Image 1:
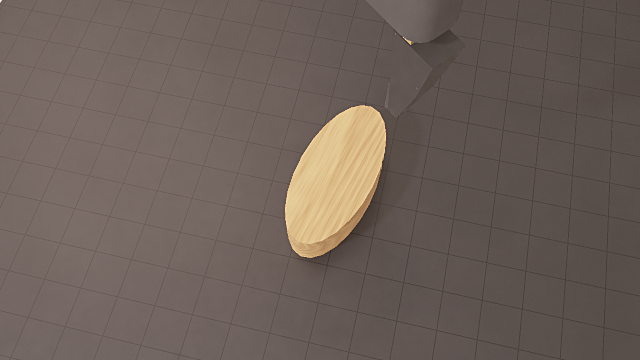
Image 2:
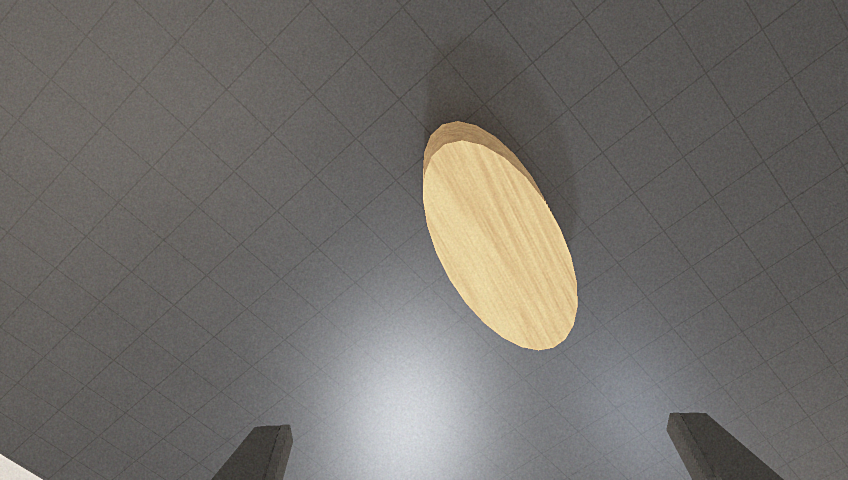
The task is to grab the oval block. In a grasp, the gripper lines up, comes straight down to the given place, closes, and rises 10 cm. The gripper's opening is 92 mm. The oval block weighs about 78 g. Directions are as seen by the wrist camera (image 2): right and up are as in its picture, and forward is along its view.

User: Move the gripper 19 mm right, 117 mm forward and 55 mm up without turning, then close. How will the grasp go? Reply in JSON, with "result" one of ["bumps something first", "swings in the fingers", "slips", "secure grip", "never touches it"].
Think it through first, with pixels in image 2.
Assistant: Open fingertips: [393, 222] and [598, 215]
Their height above the table: 9 mm
Way in: clear.
The fingers overlap it by 21 mm from their tips.
Width at the pads: 55 mm
Once gripped, the pads press on it about 20° from head-on.
Weight: about 78 g
Center of mass: [499, 239], 9 mm horizontally from the middle of where it's gripped
The pads can hold that.
Answer: {"result": "secure grip"}

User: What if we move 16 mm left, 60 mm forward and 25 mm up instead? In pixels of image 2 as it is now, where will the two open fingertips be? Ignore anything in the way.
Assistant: [286, 302] and [548, 293]
